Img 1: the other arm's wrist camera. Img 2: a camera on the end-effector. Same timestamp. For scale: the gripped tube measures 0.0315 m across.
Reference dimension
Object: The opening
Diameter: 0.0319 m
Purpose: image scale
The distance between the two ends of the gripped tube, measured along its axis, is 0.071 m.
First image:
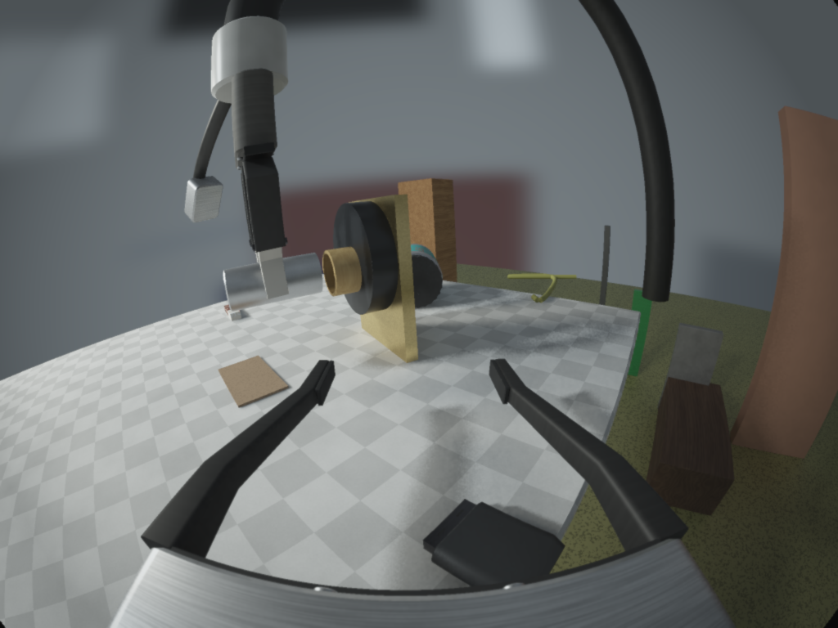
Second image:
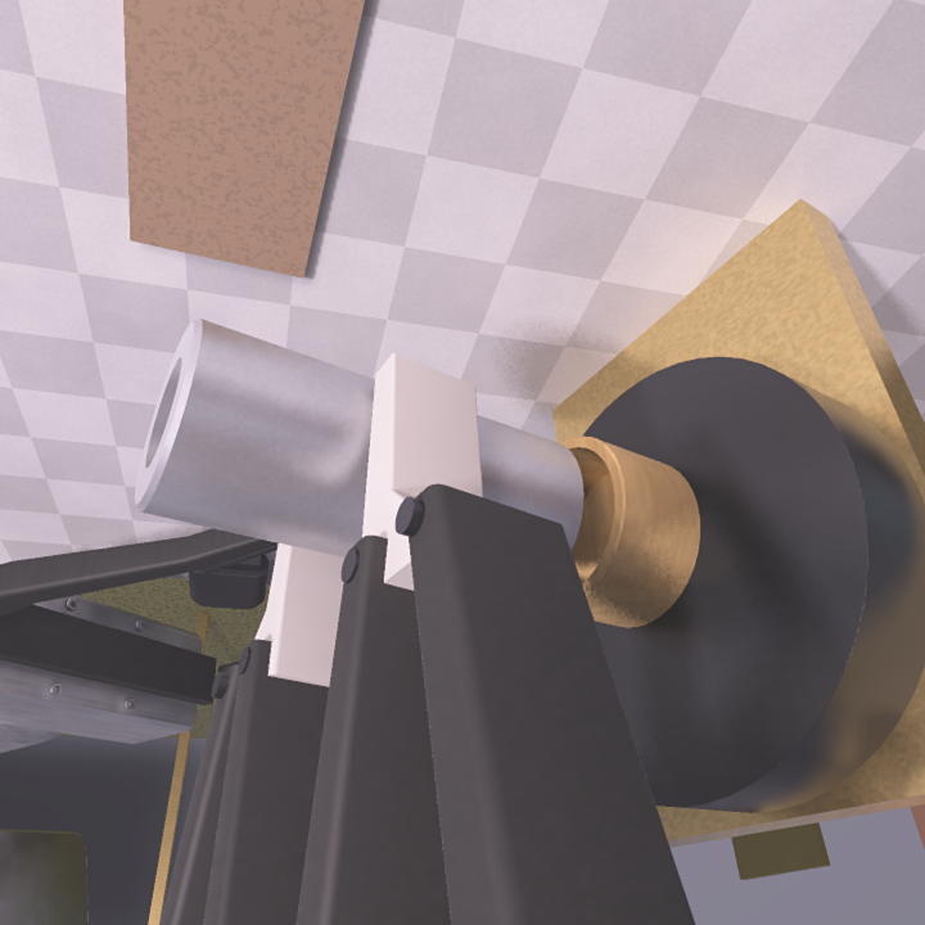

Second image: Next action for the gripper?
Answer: Shift the gripped tube 1 mm up in the image and 2 mm farther from the camera. Then guide it straight in.
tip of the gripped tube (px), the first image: (317, 272)
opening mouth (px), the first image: (328, 273)
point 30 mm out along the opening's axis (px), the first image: (291, 280)
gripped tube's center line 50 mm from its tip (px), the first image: (254, 285)
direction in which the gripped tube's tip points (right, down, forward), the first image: [0.86, -0.21, 0.47]
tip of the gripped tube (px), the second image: (532, 517)
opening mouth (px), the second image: (561, 521)
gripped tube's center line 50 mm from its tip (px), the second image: (293, 449)
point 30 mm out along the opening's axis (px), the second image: (437, 484)
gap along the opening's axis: 9 mm
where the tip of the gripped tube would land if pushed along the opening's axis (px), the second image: (567, 527)
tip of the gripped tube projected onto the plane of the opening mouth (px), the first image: (328, 270)
